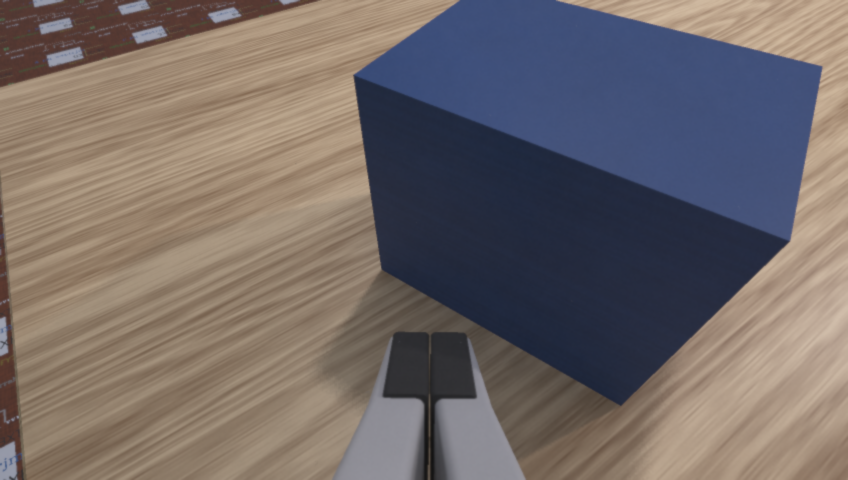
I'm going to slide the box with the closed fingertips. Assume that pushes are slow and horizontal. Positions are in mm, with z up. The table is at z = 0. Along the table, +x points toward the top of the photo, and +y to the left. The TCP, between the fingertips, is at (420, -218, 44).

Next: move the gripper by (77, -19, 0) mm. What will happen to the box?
It slides, and turns clockwise by about 30° (seen from above).

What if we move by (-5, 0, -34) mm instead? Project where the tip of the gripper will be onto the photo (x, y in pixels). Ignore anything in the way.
(429, 431)
